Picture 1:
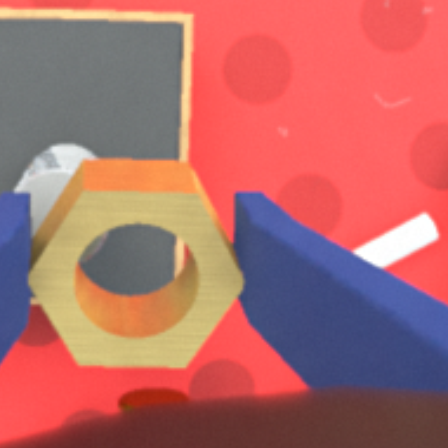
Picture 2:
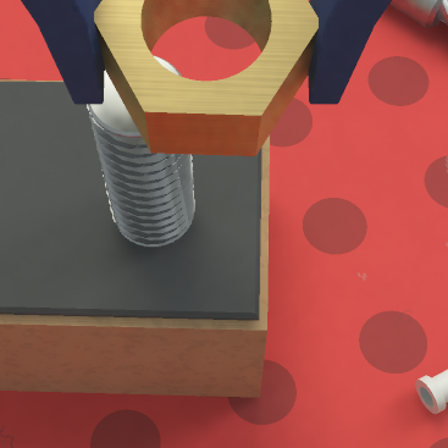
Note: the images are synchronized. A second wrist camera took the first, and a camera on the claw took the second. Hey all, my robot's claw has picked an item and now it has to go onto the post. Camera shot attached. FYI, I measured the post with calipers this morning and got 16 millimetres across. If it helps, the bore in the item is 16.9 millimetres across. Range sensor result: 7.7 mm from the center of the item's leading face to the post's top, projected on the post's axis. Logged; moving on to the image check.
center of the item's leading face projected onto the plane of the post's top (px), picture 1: [130, 234]
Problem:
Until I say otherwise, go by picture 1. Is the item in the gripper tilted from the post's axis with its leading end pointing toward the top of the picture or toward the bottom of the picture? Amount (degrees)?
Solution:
up, 12°
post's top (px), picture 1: [58, 219]
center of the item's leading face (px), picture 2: [206, 70]
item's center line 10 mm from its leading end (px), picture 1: [135, 271]
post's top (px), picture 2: [136, 92]
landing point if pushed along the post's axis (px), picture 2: [207, 104]
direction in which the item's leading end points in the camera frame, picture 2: [0.00, 0.15, 0.99]
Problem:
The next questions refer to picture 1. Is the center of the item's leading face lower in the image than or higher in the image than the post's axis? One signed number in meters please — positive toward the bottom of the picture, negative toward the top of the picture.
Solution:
+0.002
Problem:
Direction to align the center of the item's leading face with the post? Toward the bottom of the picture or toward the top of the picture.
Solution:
up
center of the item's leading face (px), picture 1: [132, 243]
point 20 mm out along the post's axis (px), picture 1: [52, 243]
